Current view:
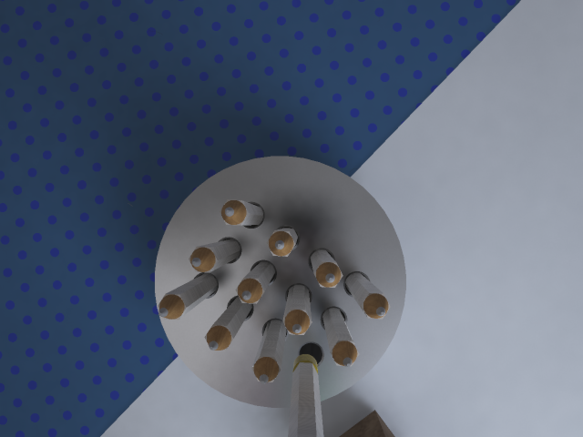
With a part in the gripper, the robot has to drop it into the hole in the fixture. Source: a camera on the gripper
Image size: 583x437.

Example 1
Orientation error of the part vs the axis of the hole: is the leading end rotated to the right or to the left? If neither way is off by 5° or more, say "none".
none
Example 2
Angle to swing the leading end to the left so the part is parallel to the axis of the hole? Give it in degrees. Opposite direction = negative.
0
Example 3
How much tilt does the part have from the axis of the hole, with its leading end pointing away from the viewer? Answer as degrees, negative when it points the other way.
0
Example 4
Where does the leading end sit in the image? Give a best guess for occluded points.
x=305, y=365
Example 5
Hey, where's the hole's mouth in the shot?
x=310, y=355
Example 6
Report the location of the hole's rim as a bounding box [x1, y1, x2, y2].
[299, 343, 322, 366]
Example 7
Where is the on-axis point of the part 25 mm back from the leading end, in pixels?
x=305, y=383
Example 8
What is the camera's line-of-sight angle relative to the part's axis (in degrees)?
17°
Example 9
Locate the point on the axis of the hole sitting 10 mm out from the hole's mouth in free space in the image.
x=311, y=361
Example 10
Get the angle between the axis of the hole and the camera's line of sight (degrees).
16°
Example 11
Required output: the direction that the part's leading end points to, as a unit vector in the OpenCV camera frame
[0.02, 0.01, 1.00]
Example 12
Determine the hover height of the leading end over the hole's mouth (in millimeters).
20.4 mm
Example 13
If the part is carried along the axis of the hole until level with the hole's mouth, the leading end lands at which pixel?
x=305, y=352
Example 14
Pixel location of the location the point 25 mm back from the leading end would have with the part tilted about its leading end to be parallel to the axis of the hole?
x=305, y=384
